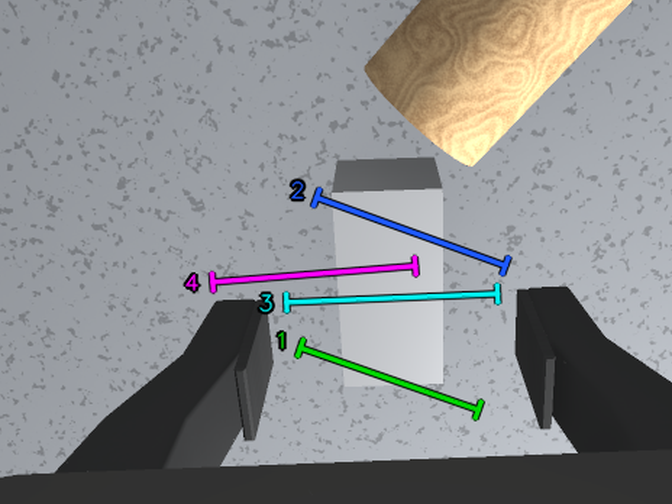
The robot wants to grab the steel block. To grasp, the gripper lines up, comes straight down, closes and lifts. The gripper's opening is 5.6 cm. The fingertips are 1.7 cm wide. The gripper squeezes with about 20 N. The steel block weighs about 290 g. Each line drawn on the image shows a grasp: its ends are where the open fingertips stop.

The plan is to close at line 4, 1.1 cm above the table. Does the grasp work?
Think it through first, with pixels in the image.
Open fingertips: (212, 282) and (415, 266)
Way in: a finger hits the steel block at (422, 318).
Answer: No
